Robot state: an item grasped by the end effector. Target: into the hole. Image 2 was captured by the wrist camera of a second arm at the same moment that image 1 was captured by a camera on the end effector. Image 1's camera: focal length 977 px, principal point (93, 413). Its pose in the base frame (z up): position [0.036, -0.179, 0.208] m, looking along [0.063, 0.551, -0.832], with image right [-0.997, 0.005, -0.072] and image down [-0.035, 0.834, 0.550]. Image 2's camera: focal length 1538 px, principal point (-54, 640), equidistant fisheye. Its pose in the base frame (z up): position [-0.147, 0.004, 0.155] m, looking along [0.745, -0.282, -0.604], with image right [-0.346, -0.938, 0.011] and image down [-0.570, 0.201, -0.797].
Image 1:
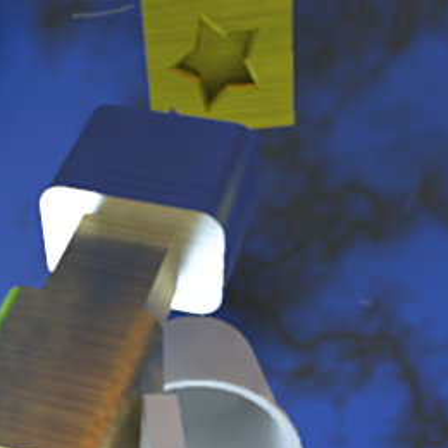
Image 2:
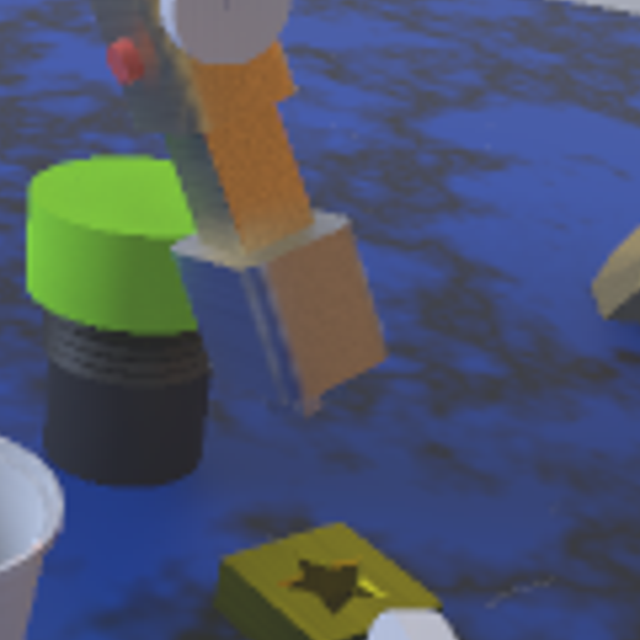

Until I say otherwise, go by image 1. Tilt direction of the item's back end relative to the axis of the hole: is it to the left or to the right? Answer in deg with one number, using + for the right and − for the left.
-16
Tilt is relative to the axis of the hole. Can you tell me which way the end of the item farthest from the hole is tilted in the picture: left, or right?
Left
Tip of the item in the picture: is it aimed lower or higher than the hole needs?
higher
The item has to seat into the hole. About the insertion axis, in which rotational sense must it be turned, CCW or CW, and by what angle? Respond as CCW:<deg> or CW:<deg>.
CCW:7
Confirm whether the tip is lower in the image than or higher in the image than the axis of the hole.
lower
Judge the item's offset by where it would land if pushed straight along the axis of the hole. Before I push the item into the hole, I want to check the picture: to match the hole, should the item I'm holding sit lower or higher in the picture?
higher
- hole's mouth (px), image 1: (219, 63)
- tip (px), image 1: (184, 141)
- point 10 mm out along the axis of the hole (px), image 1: (221, 76)
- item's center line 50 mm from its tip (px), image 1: (85, 348)
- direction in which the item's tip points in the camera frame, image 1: [0.33, -0.75, 0.58]
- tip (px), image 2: (310, 401)
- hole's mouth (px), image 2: (331, 580)
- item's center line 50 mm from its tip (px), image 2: (214, 107)
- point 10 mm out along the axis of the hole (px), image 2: (341, 530)
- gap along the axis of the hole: 31.7 mm
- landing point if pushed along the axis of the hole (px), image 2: (285, 564)
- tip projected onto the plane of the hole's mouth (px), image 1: (183, 90)
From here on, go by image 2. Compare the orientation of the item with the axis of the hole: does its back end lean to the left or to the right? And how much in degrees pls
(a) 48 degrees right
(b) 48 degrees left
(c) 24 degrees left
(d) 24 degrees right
c
